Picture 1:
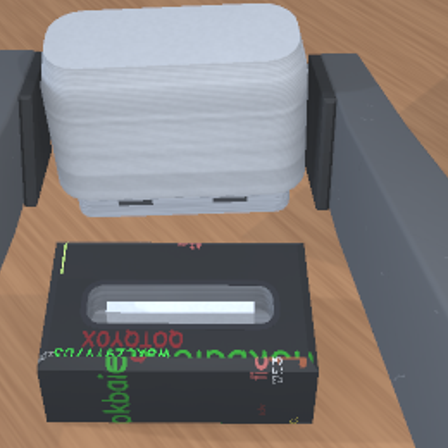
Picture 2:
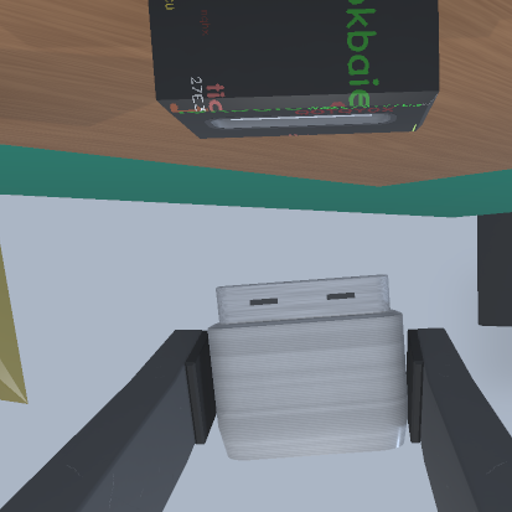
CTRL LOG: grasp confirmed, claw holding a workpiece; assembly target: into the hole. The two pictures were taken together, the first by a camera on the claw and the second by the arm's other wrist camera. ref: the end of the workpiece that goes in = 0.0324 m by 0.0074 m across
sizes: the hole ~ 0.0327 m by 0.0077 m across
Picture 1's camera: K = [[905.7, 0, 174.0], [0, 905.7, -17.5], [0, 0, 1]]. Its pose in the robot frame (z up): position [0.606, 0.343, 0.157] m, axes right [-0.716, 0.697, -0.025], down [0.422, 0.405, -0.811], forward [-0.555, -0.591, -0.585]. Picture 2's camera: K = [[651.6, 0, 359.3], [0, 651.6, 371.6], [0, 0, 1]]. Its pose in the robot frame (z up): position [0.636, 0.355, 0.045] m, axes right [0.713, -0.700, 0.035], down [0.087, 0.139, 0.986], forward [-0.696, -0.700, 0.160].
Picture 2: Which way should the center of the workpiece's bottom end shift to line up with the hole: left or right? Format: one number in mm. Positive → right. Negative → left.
+1

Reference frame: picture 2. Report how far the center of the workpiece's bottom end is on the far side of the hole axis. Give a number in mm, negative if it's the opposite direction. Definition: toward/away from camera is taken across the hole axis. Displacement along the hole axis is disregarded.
-1

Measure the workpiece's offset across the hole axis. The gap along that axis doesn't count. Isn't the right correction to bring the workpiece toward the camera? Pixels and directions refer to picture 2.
No

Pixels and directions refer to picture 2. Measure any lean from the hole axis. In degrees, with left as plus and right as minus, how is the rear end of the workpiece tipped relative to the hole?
-2°

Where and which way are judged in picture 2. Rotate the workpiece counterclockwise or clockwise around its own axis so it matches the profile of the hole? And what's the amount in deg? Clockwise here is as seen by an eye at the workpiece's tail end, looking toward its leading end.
1° clockwise

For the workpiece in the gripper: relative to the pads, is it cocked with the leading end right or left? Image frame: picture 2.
left

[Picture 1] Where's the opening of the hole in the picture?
[180, 304]

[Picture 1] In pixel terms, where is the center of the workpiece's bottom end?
[184, 196]

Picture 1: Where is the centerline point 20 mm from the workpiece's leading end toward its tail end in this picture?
[176, 102]

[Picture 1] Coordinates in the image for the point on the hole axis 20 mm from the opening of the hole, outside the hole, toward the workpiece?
[177, 229]

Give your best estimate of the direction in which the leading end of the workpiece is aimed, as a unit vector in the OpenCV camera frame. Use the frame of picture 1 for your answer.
[0.06, 0.81, 0.58]

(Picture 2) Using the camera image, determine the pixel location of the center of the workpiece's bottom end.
[302, 280]

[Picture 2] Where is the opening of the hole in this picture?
[301, 121]

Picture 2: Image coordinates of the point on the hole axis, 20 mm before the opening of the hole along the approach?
[306, 232]

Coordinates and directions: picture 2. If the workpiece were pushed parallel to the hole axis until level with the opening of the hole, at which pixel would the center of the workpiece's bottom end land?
[294, 120]

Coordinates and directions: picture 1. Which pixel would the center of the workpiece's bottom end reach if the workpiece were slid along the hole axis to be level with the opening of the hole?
[187, 308]
